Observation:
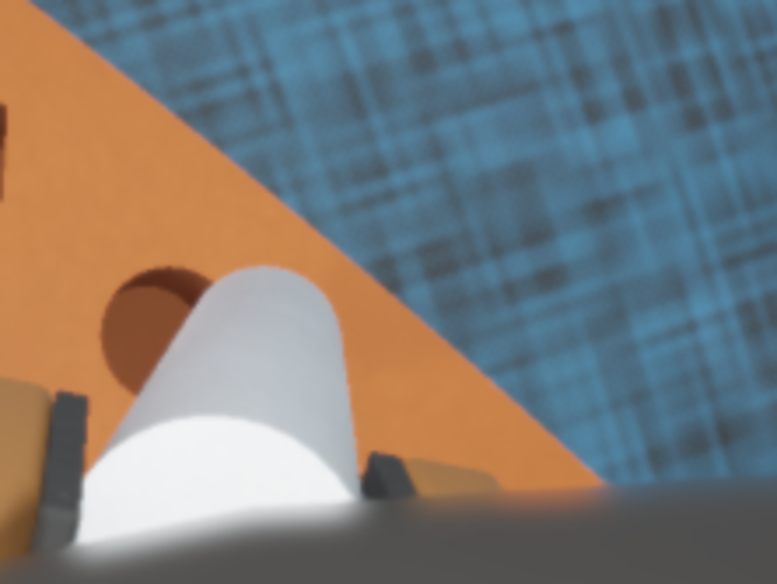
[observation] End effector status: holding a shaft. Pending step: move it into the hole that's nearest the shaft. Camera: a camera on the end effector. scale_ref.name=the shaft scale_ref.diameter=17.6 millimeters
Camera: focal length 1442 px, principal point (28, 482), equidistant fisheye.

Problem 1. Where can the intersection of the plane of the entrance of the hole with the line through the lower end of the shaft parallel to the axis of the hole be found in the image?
(235, 348)
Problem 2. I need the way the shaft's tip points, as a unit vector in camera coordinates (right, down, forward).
[0.19, -0.24, 0.95]
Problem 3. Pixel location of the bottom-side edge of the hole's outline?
(169, 405)
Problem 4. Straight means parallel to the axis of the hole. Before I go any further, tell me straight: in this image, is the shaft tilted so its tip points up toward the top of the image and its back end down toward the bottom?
Yes
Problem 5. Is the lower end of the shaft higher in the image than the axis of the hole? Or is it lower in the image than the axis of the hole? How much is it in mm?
1.6 mm lower
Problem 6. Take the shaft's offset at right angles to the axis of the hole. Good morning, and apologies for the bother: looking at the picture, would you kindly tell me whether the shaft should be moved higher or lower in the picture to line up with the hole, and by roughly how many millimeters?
Higher, by 1.6 mm
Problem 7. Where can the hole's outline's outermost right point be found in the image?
(238, 336)
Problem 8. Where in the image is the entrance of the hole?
(169, 335)
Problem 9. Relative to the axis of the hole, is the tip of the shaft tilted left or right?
right
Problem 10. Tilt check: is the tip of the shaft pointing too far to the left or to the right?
right
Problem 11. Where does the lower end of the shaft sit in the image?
(263, 343)
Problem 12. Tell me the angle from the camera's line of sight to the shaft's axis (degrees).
9
